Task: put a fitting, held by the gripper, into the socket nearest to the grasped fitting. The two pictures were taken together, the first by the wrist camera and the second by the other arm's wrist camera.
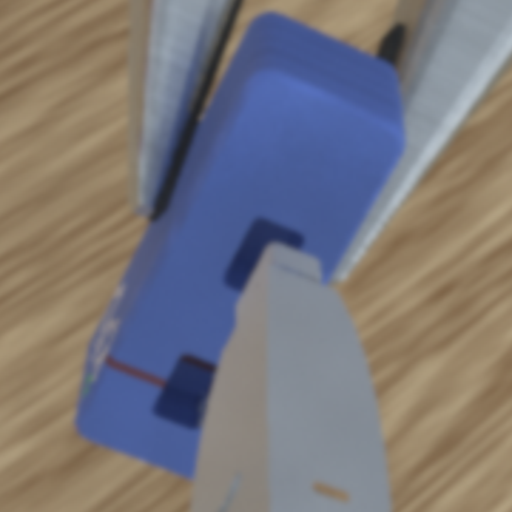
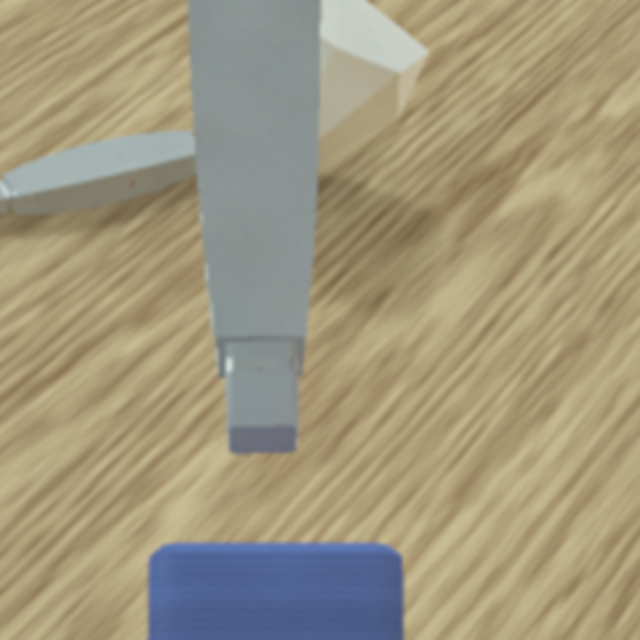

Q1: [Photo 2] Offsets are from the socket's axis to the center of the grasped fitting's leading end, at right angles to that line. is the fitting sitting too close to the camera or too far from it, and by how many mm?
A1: too close to the camera, 4.2 mm

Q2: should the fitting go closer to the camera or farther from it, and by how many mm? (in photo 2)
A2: farther from the camera, 4.2 mm
